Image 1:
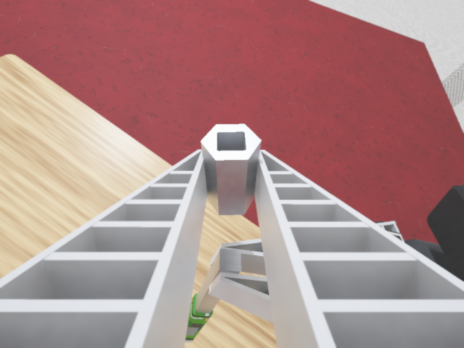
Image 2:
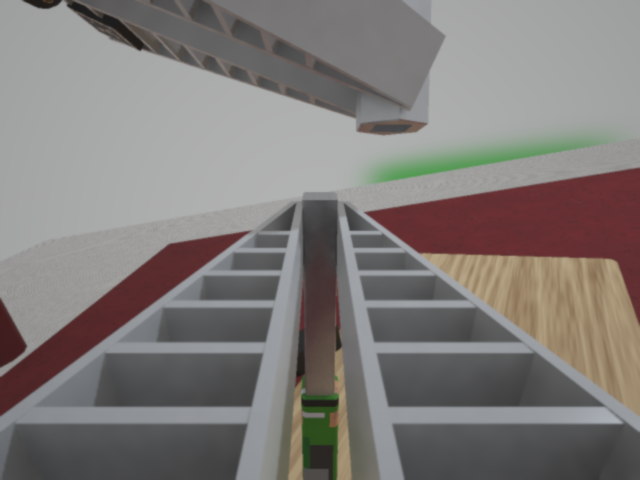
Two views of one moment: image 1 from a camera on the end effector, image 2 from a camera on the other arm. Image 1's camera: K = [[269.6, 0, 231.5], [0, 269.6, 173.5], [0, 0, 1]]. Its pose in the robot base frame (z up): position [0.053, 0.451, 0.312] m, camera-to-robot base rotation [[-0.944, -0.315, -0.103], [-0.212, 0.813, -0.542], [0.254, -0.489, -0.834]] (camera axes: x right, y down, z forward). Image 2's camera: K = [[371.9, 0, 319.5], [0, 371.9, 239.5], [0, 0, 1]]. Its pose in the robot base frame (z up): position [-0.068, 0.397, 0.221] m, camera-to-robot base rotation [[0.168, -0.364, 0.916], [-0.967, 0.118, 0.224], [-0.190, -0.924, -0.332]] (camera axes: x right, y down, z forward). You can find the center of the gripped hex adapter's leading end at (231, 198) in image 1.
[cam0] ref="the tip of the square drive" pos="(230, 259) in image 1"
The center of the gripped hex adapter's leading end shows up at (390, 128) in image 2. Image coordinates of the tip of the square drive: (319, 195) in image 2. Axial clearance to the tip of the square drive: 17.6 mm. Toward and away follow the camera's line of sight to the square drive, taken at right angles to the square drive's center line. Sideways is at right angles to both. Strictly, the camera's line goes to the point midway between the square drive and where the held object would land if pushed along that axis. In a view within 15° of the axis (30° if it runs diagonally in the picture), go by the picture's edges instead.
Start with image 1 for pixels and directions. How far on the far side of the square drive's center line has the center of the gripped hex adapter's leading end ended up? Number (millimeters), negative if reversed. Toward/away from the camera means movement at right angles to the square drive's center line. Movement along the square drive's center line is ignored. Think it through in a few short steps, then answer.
Image 1: leading end at (231, 198), square drive at (230, 259)
Image 2: leading end at (390, 128), square drive at (319, 195)
Let g be the gap along the axis, d the offset away from image 1's camera, and s the offset to the right in image 1
s ≈ -11.6 mm
In image 1 it looks 21.1 mm out along the axis: 0.47 g + 0.88 d + 0.09 s = 21.1
In image 2 it looks 18.2 mm out along the axis: 0.98 g - 0.09 d - 0.2 s = 18.2
Solving: g = 17.6 mm, d = 15.7 mm
=> 15.7

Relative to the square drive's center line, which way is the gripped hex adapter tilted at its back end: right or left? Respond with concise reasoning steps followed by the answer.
Leading end at (231, 198)
30 mm back along its center line: (231, 145)
If it were straight, that would be at (253, 147)
The difference has a component of 20.1 px left
At about 2.91 px/mm, that's 20.1 / 2.91 = 6.9 mm
Its back end leans asin(6.9 / 30) = 13° that way, so its leading end points right
=> left
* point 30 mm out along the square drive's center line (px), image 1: (252, 223)
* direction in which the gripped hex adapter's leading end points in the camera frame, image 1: [0.00, 0.67, 0.75]
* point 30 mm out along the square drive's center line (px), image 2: (319, 77)
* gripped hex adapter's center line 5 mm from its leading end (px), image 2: (390, 109)
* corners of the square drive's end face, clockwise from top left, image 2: (303, 192), (336, 192), (337, 199), (302, 199)
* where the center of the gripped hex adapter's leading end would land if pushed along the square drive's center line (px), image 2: (386, 192)
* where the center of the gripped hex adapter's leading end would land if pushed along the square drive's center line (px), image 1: (221, 219)

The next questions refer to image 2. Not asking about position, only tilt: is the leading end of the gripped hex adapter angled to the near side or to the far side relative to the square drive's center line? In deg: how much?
near side, 14°
